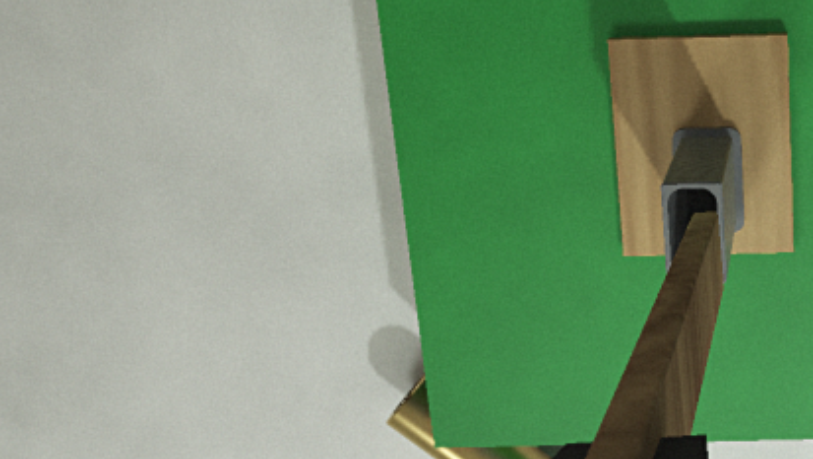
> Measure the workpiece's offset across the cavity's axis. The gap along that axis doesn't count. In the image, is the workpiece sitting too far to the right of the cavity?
Yes
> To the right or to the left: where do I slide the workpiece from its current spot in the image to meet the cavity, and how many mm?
To the left, 3.6 mm
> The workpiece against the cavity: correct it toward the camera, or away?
away
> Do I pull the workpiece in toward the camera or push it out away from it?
Push it out away from the camera, 6.3 mm.
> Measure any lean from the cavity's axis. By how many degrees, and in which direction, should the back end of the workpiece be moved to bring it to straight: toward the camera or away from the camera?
8°, away from the camera
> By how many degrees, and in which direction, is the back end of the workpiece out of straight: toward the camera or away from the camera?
8°, toward the camera
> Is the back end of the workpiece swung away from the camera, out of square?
No
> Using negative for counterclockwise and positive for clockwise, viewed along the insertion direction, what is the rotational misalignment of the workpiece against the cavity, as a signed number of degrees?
-3°
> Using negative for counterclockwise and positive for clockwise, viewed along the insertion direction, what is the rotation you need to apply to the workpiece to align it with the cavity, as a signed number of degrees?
+3°
